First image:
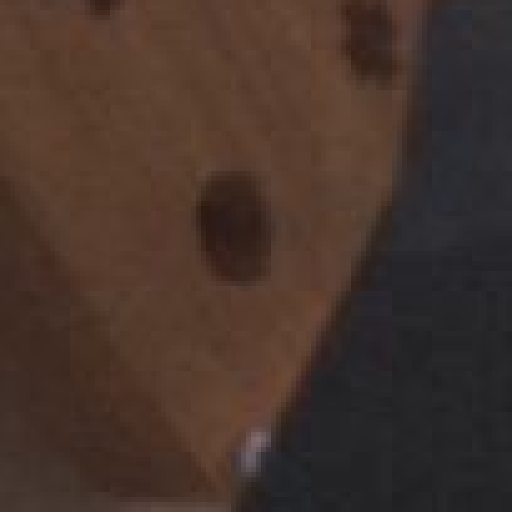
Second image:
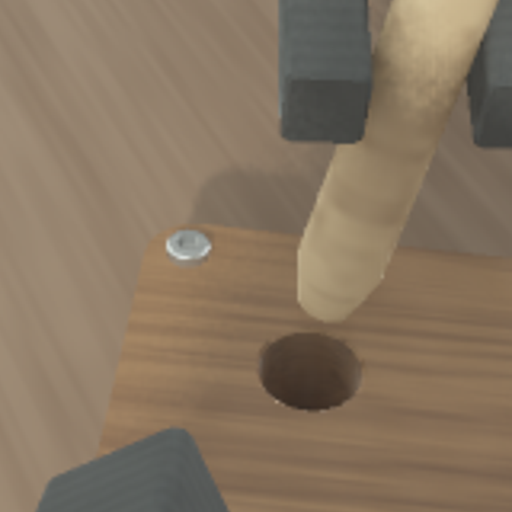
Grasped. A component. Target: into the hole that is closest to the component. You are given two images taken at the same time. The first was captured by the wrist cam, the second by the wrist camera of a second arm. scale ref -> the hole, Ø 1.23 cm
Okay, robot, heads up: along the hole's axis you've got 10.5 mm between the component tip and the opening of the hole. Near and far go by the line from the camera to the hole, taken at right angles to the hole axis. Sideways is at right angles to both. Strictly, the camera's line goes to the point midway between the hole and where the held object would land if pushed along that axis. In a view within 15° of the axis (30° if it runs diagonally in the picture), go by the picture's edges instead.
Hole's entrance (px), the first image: (237, 227)
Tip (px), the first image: (316, 214)
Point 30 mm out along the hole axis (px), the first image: (496, 188)
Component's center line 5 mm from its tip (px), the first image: (348, 205)
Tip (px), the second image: (323, 305)
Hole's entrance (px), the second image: (310, 367)
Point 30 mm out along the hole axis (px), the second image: (333, 177)
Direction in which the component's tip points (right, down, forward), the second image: [-0.31, 0.82, 0.48]
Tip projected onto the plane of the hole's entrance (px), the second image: (316, 366)
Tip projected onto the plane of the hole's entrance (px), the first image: (233, 224)
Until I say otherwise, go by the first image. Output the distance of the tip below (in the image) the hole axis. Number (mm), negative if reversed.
-0.4
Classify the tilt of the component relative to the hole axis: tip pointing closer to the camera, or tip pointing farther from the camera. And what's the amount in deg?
Farther, 17°
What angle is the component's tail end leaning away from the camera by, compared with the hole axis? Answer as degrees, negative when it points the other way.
-17
